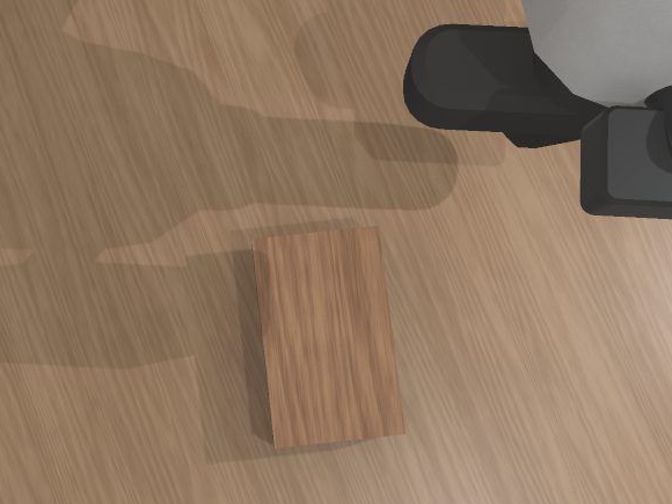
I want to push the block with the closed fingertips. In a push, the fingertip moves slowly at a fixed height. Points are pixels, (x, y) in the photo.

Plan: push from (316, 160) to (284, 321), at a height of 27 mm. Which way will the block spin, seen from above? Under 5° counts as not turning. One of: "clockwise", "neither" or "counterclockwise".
counterclockwise
